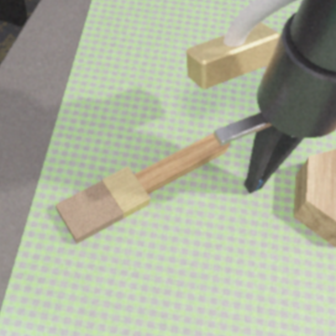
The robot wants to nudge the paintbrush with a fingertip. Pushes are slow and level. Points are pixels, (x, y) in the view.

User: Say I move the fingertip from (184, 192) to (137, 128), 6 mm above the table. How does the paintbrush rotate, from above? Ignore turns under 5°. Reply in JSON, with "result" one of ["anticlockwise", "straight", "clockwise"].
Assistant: {"result": "anticlockwise"}
